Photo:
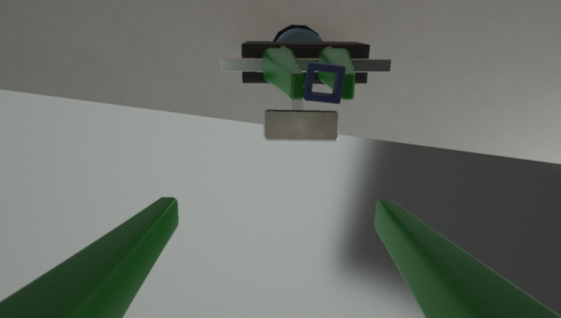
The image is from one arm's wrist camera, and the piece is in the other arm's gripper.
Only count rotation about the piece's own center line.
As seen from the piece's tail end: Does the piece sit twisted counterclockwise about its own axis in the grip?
Yes
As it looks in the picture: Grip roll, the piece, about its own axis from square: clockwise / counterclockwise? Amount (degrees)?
Clockwise, 5.8 deg
